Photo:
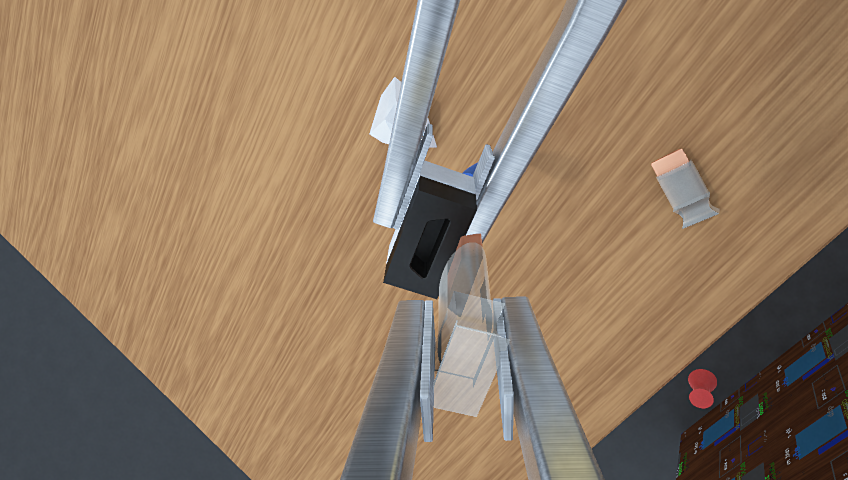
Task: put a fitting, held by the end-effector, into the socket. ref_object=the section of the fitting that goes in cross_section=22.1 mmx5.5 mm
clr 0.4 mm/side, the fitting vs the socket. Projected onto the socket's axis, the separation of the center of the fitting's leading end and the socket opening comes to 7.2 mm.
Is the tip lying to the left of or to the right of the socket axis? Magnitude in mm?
right, 10.3 mm

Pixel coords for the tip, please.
x=461, y=260

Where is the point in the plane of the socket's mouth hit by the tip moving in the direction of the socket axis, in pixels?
x=461, y=248

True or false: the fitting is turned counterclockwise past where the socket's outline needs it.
True

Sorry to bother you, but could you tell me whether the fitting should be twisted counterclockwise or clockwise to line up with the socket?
Clockwise

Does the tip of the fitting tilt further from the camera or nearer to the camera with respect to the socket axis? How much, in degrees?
0°

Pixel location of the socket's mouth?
x=428, y=247

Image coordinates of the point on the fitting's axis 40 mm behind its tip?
x=465, y=347

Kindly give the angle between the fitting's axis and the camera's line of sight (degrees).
32°

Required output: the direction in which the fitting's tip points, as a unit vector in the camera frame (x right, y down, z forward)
[0.04, -0.50, 0.87]

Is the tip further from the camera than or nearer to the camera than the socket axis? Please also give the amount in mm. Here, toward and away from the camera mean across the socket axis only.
further, 0.2 mm

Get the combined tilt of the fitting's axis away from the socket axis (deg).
0°
